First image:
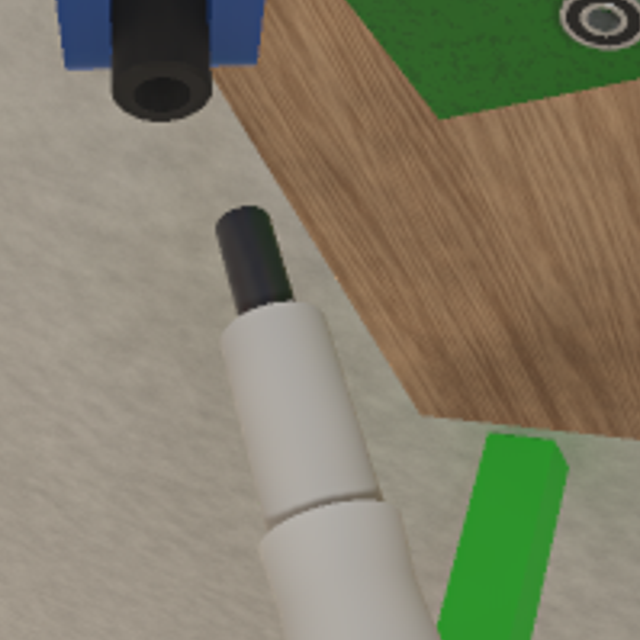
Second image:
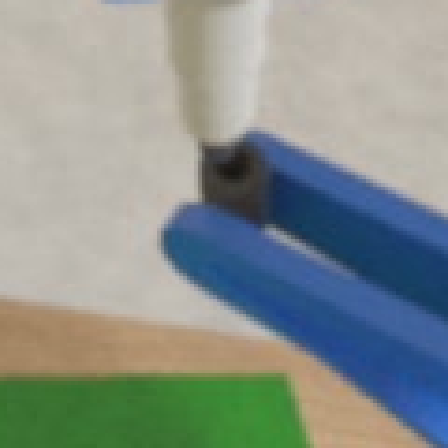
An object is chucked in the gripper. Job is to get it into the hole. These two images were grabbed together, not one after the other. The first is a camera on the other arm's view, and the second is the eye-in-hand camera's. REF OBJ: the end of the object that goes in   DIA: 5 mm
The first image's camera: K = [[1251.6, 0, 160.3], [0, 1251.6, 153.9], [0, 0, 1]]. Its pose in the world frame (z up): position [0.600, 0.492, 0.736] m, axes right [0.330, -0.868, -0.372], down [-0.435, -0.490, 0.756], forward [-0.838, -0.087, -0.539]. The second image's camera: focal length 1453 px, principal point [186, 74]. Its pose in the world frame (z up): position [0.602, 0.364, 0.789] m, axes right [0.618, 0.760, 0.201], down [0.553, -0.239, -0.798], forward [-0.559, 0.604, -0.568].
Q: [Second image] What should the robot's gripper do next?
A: Tilt the object's rear end 11° away from the viewer, pivoting on its tip. Shift the object 2.1 mm to the right and 6.5 mm away from the viewer. Then guide it straight in.
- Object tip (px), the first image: [242, 222]
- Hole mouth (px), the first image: [162, 95]
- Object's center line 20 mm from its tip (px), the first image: [299, 427]
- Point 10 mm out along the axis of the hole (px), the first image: [164, 183]
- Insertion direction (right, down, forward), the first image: [-0.02, -0.83, 0.56]
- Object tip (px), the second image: [216, 144]
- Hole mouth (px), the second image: [232, 164]
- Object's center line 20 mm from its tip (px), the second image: [215, 78]
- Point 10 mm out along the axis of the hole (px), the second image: [232, 124]
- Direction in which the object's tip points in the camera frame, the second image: [0.02, 0.41, 0.91]
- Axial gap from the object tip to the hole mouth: 15.3 mm
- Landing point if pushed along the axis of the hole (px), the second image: [218, 206]
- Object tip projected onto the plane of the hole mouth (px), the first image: [232, 83]
